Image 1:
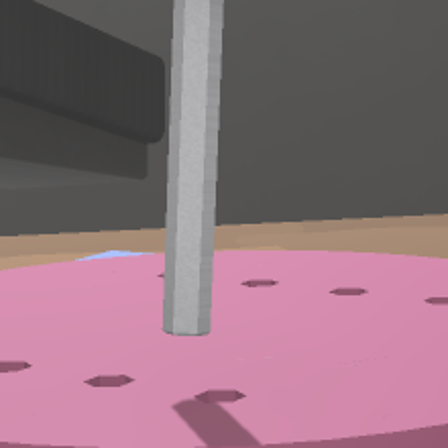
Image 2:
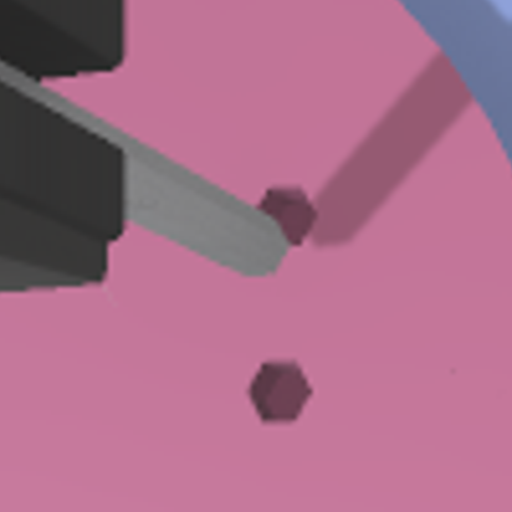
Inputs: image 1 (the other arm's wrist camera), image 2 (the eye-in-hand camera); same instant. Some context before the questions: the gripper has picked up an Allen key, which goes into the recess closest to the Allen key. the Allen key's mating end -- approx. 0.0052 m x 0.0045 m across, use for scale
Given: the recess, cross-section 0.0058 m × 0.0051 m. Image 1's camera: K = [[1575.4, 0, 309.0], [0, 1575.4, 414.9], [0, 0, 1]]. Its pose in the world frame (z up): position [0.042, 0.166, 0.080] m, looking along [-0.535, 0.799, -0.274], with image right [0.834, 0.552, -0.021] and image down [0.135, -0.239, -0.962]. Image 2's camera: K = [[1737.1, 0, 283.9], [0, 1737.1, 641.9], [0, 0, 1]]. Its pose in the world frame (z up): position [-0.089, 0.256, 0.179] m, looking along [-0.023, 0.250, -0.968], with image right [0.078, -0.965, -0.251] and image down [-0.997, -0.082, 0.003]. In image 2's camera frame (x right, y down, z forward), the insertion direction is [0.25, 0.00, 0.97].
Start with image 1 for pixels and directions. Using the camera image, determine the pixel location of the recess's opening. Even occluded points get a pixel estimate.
(220, 396)
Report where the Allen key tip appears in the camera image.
(186, 333)
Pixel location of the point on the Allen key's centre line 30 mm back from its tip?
(196, 48)
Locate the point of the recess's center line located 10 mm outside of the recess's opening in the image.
(216, 304)
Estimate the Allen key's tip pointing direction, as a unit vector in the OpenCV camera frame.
[-0.05, 0.99, 0.16]
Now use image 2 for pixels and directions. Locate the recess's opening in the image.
(284, 217)
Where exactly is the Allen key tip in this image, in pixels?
(262, 249)
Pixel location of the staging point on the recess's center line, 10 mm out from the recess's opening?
(252, 187)
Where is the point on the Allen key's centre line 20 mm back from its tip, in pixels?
(150, 190)
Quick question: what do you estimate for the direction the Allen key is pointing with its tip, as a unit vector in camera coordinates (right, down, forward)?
[0.38, 0.00, 0.92]
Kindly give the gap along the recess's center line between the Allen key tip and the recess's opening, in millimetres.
6 mm
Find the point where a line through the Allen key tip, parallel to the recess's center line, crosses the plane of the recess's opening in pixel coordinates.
(282, 265)
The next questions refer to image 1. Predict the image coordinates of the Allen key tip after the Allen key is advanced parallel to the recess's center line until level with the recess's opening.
(188, 391)
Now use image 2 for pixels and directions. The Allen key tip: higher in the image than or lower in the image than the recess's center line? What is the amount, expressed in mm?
Lower, 4 mm
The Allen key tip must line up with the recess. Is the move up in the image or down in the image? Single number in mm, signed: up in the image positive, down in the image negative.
4
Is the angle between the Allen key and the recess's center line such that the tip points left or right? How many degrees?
Right, 8 deg
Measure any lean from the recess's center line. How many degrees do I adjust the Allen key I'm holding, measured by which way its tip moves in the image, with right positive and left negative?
-8°
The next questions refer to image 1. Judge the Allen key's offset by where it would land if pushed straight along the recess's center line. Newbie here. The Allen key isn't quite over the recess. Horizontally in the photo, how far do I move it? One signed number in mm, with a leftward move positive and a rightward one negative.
-3 mm
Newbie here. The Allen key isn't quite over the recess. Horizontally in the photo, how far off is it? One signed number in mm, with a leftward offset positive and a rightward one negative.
+3 mm
